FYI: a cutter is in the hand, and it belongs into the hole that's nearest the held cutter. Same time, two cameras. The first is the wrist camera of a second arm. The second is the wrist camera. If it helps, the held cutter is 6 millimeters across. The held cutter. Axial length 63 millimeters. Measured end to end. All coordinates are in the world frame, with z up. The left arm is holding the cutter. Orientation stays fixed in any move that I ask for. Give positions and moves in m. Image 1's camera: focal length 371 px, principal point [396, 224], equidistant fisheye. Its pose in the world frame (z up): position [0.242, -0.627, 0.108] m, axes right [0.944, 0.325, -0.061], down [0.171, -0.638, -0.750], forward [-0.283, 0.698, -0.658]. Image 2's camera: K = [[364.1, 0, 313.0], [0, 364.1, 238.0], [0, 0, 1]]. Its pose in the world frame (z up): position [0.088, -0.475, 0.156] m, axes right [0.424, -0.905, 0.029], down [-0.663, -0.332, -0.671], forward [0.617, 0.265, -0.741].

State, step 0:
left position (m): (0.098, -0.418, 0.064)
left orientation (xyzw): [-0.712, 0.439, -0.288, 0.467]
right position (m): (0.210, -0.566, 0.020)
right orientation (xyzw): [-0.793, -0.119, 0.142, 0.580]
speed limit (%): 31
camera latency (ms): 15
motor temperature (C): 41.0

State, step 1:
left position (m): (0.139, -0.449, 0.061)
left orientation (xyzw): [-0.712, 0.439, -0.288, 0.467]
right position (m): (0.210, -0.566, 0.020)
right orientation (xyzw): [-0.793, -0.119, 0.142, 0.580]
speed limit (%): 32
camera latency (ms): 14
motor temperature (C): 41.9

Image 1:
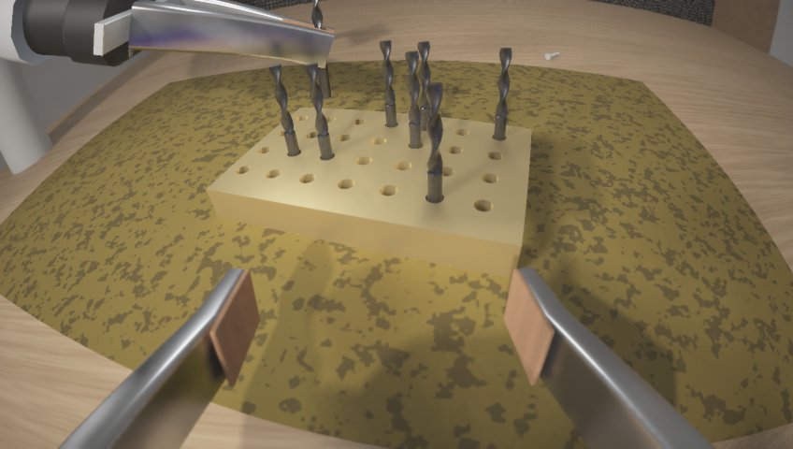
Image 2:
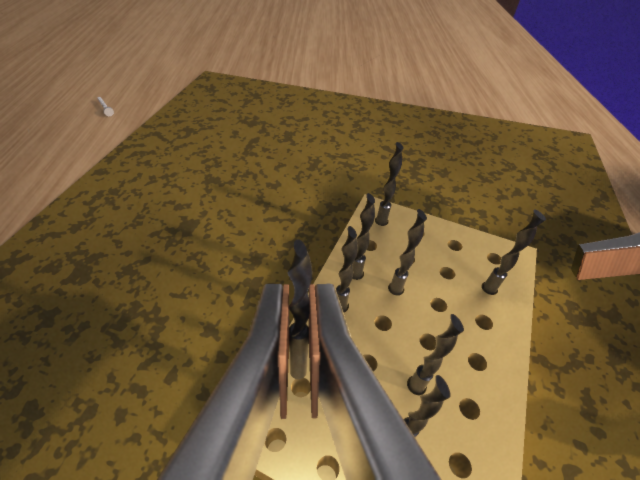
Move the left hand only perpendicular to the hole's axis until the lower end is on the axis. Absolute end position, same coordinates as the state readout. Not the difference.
(0.139, -0.450, 0.061)
